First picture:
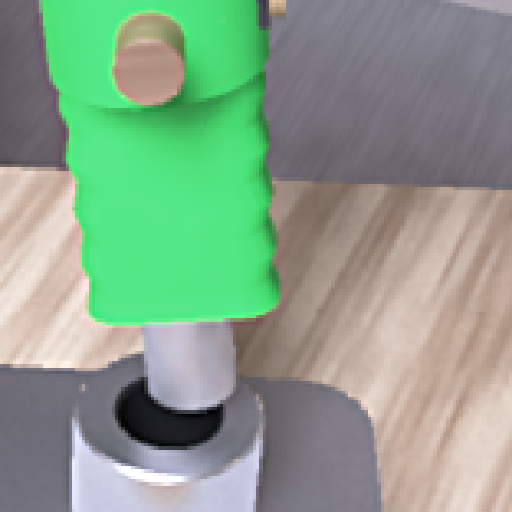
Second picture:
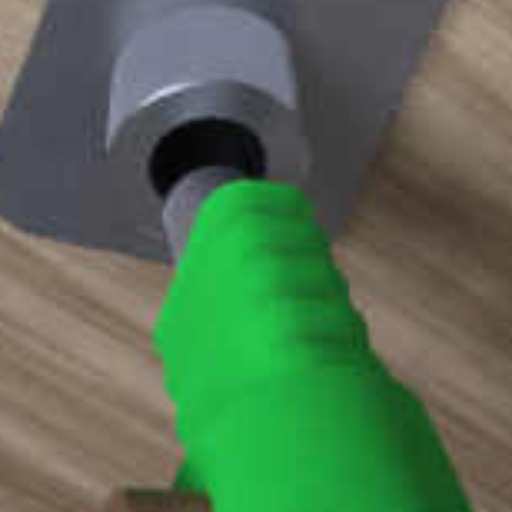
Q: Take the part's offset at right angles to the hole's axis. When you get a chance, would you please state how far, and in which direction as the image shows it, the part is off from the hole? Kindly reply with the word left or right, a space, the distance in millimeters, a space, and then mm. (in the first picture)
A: right 2.3 mm
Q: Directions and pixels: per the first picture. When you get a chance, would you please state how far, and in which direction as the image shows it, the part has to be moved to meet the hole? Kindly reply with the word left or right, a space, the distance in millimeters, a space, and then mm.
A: left 2.3 mm
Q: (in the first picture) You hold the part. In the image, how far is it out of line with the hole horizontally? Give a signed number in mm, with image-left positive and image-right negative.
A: -2.3 mm
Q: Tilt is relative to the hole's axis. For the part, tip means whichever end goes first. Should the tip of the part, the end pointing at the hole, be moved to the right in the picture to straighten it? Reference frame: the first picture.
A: No
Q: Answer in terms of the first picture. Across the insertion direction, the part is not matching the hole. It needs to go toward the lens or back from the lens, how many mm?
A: Toward the lens, 1.1 mm.
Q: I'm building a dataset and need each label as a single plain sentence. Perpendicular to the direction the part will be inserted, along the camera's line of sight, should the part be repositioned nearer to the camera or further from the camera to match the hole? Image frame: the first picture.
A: It should be repositioned nearer to the camera.
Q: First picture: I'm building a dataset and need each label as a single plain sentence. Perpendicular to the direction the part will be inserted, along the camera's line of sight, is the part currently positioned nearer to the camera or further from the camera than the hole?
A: It is positioned further from the camera.
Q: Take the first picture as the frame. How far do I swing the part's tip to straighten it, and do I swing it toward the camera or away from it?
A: 8°, away from the camera
